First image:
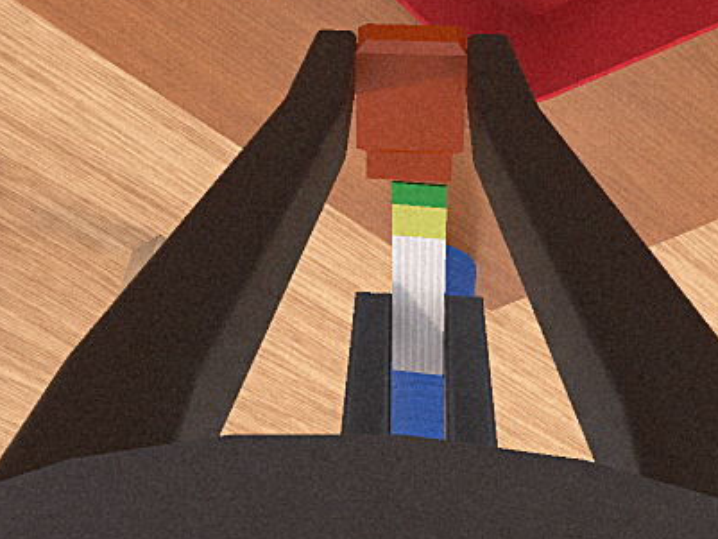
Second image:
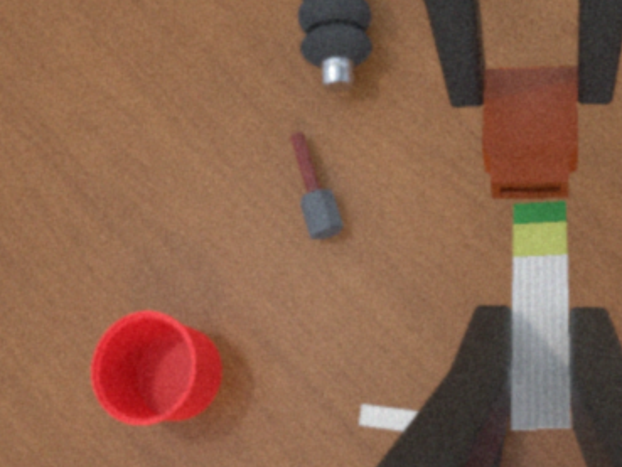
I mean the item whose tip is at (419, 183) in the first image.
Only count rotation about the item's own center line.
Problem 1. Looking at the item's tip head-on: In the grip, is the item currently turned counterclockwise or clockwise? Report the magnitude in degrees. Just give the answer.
Clockwise, 6°

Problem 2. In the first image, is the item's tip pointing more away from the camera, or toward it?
Toward

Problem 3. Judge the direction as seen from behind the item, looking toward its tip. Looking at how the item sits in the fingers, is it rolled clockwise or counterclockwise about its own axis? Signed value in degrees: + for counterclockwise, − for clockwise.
6

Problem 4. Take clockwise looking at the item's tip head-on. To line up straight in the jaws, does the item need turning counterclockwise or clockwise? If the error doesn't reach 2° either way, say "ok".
Counterclockwise
